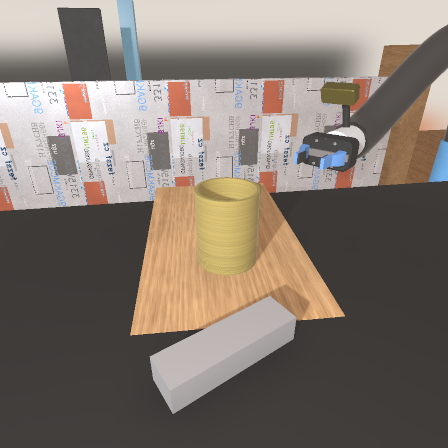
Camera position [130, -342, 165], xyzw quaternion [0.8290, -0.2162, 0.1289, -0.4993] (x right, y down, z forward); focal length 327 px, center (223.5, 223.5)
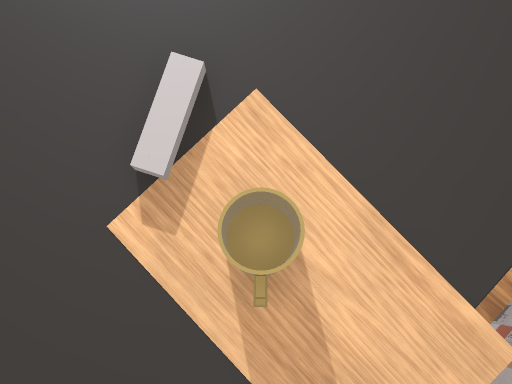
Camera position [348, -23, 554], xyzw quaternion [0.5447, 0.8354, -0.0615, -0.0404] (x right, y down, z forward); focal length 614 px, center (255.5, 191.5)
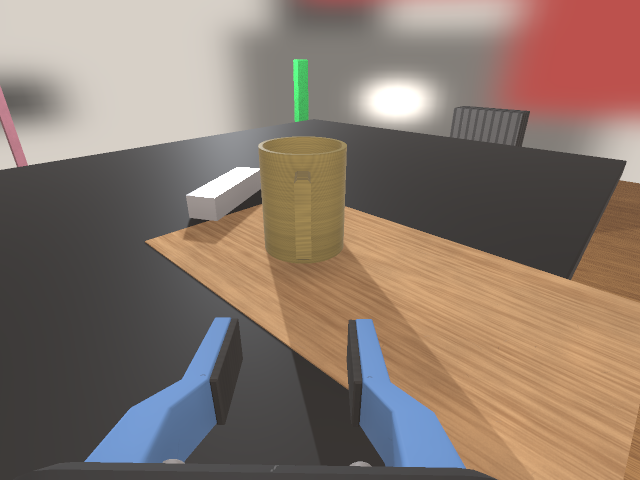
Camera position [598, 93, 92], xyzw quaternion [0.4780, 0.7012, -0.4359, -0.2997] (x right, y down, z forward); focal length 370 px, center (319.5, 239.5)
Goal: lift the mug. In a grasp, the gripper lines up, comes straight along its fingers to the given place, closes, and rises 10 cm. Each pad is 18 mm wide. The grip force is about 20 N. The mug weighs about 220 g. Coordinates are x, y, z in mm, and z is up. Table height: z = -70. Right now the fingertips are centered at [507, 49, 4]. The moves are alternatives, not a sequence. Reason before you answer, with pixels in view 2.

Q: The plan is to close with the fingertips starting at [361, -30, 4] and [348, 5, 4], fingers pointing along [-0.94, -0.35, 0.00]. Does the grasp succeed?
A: Open fingertips: [242, 294] and [284, 296]
Their height above the table: 74 mm
Way in: clear.
The fingers overlap it by 10 mm from their tips.
Width at the pads: 12 mm
Once gripped, the pads press on it head-on.
Weight: about 220 g
Center of mass: [260, 242]
The pads can hold that.
Answer: Yes

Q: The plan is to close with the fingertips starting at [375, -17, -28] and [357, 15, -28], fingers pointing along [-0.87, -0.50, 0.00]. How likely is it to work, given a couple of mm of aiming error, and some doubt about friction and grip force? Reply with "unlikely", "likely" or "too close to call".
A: Open fingertips: [249, 313] and [289, 308]
Their height above the table: 42 mm
Way in: clear.
Between the pads: nothing. They close 5 mm short of it.
Answer: unlikely

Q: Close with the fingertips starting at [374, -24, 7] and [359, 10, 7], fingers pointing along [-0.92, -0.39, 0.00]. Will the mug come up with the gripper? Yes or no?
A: Open fingertips: [242, 309] and [284, 310]
Their height above the table: 77 mm
Way in: clear.
Between the pads: nothing. They close 3 mm short of it.
Answer: No
